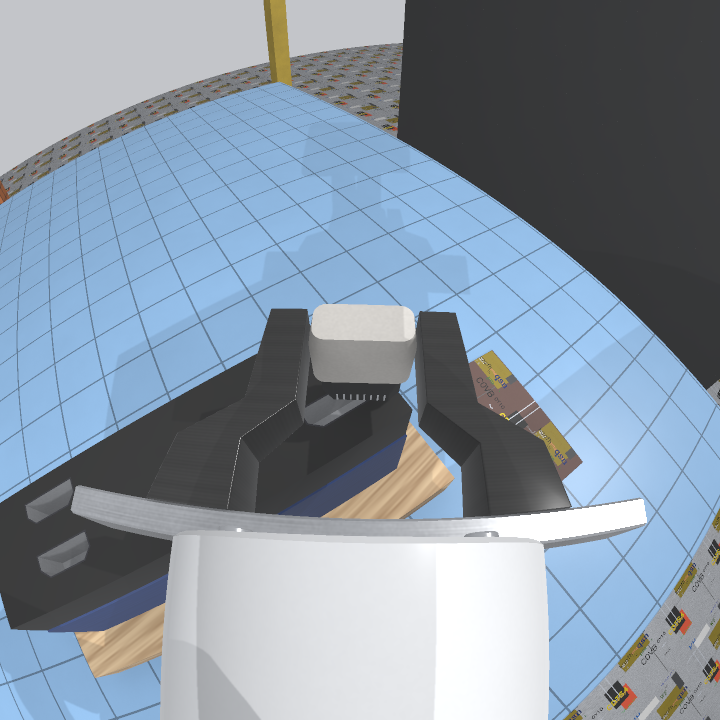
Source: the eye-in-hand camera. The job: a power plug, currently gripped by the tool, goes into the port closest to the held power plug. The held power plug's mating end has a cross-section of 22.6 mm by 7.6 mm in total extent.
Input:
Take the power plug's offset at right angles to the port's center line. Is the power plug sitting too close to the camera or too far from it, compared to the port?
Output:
Too far

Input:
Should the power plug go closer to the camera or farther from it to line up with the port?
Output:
Closer

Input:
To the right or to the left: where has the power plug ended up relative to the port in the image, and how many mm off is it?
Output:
To the right, 7 mm

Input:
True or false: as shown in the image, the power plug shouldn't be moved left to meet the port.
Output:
False

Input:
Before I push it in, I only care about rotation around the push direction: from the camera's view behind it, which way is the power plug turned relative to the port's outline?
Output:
Clockwise

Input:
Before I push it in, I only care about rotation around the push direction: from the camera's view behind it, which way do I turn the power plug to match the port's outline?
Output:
Counterclockwise

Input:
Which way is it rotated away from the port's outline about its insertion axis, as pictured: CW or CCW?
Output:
CW

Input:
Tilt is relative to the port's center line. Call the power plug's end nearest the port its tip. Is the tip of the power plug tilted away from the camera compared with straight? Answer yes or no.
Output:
yes

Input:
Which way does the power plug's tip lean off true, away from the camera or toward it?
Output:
Away
